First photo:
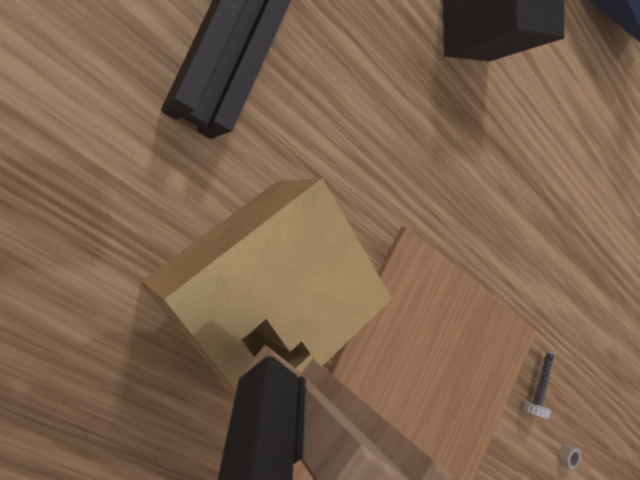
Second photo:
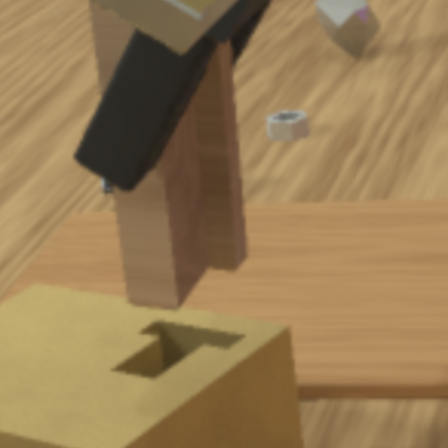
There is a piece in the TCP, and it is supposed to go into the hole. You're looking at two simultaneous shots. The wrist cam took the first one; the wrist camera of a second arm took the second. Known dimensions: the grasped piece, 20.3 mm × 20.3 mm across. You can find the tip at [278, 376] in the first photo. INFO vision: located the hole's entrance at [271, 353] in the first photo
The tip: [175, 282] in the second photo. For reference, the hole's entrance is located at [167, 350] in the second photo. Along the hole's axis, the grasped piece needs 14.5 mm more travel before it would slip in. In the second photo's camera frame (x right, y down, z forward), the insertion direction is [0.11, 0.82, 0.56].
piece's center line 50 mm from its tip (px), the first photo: [349, 457]
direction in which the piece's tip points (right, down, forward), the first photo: [-0.36, -0.07, 0.93]
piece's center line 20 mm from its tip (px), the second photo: [164, 183]
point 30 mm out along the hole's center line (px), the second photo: [143, 198]
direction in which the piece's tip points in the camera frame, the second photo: [0.06, 0.74, 0.67]
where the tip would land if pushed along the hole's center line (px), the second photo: [186, 355]
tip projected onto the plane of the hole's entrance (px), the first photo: [259, 362]

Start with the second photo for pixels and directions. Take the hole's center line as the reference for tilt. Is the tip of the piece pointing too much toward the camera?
No

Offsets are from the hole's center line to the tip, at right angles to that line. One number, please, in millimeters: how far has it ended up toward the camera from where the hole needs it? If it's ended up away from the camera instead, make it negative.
+3.3 mm

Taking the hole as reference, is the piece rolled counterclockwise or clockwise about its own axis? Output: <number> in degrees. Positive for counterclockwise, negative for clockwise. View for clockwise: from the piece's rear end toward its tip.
14.1
